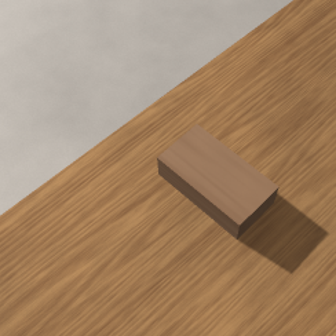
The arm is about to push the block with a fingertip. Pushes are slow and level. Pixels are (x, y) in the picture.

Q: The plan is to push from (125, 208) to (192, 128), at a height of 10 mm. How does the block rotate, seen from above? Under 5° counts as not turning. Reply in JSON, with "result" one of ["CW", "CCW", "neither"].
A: {"result": "CW"}
